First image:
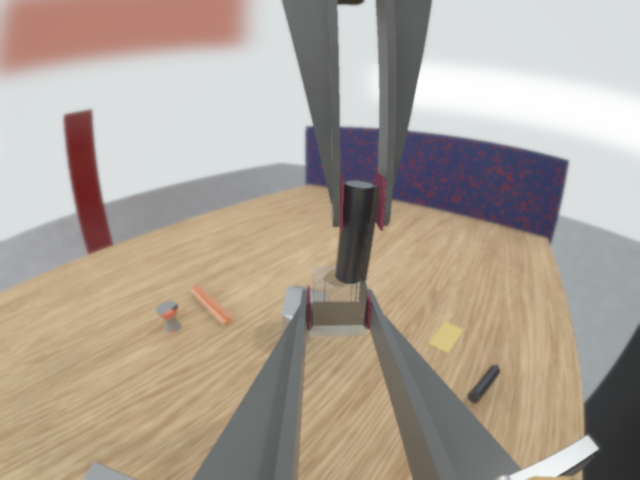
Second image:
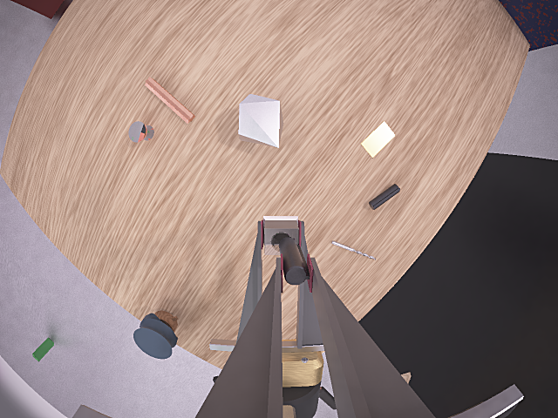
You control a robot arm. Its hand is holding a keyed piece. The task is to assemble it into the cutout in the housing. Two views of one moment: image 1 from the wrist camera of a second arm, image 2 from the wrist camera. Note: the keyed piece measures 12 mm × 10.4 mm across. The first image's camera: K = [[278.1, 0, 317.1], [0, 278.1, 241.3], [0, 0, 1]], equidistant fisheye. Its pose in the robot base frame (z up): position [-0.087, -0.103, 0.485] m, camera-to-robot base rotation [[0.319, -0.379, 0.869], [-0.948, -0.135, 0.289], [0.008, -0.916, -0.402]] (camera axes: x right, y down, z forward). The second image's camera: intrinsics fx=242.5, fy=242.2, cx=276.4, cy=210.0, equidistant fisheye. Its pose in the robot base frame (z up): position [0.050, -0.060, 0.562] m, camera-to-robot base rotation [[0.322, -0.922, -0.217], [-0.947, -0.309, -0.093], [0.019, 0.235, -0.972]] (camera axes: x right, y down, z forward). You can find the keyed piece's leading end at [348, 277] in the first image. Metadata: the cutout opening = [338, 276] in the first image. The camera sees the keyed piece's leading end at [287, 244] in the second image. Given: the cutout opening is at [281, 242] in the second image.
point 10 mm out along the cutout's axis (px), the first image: [339, 253]
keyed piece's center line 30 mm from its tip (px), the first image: [357, 201]
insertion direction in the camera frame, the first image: [0.00, 0.92, 0.40]
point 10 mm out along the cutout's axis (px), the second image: [282, 248]
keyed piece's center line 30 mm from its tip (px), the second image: [294, 269]
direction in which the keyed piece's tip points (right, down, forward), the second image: [-0.07, -0.27, 0.96]
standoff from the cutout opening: 1 mm
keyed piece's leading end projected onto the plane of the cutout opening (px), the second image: [287, 244]
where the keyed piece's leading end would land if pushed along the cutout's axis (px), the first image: [348, 278]
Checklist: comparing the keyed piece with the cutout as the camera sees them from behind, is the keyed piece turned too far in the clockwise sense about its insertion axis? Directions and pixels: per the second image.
Yes
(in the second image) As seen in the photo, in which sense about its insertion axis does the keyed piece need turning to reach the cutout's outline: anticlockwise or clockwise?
anticlockwise
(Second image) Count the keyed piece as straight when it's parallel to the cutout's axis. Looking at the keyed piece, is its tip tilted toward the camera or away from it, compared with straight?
toward
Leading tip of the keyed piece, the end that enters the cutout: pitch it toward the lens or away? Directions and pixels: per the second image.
Away
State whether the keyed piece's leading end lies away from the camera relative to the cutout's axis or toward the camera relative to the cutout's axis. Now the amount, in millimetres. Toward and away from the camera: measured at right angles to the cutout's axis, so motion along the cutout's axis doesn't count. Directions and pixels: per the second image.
away, 2 mm
